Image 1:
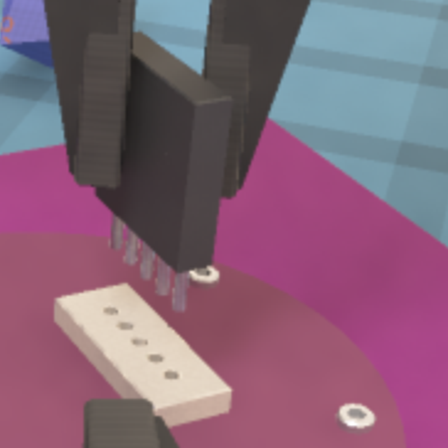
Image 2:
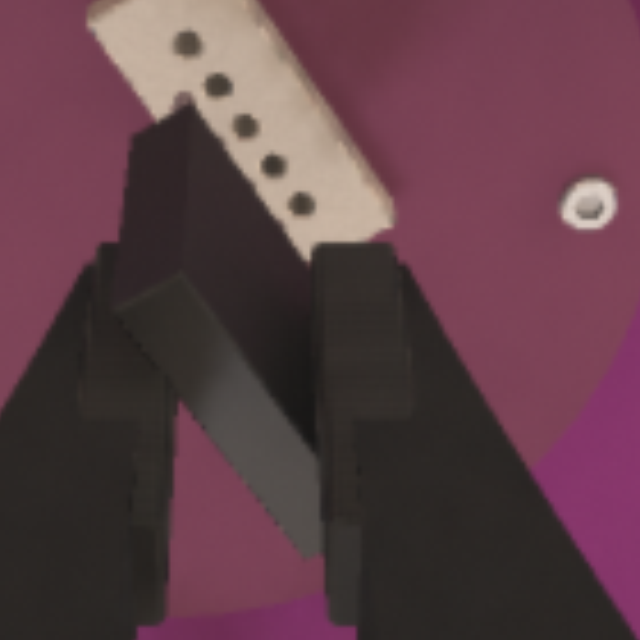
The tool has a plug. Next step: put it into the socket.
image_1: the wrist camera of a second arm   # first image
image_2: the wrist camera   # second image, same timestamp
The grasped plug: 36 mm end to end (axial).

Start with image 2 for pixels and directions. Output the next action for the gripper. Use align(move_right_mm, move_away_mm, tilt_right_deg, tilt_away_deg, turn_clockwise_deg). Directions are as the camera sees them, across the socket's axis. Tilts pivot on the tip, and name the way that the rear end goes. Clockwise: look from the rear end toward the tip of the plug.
align(0.0, 0.1, 0, 0, 0)
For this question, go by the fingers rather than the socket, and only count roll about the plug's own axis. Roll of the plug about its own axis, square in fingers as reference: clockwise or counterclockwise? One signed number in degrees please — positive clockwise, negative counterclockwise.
-32
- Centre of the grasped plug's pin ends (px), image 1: [146, 276]
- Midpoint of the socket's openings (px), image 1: [139, 340]
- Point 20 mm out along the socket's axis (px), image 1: [150, 232]
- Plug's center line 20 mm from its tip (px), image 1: [157, 162]
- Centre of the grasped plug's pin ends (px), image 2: [245, 187]
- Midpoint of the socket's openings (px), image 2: [245, 127]
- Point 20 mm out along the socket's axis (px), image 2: [245, 232]
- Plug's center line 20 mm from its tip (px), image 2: [245, 307]
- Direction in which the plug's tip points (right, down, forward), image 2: [0.01, -0.46, 0.89]
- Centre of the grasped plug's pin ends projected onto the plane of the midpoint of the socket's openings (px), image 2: [245, 126]
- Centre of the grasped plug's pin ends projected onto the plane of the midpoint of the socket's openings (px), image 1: [139, 340]
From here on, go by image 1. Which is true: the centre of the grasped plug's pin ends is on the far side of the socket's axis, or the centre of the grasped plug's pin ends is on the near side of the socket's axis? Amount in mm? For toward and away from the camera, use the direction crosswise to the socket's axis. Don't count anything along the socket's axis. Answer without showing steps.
0 mm
